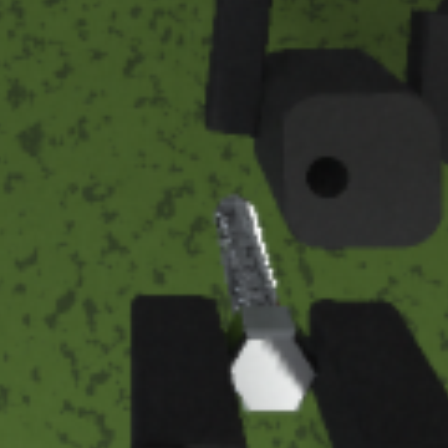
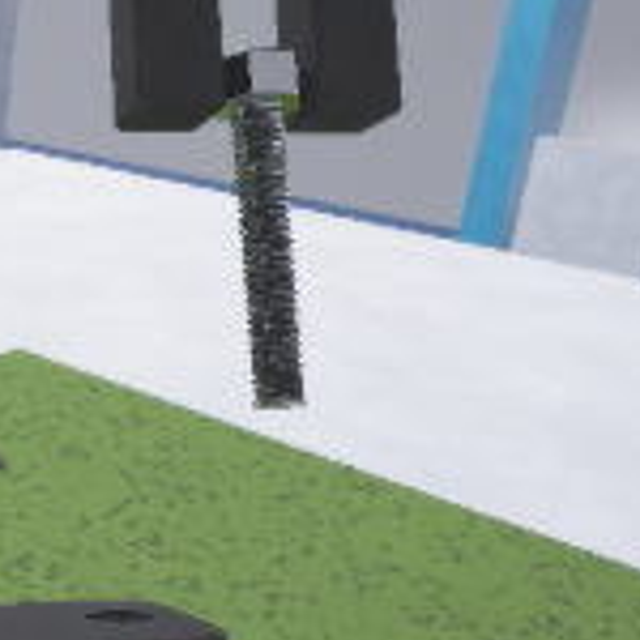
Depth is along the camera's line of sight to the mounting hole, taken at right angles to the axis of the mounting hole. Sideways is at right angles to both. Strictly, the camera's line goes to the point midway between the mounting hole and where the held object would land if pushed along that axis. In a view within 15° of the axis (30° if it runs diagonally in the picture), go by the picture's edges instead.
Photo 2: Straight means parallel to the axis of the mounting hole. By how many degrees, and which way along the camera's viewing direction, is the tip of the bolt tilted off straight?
4° toward the camera

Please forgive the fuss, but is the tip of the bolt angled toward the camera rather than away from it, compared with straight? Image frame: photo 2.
Yes

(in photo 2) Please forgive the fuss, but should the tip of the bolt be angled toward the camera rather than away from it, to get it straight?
No

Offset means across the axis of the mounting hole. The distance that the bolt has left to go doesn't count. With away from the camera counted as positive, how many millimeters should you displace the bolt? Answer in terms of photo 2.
-5.3 mm

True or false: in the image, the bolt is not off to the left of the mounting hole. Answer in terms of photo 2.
True
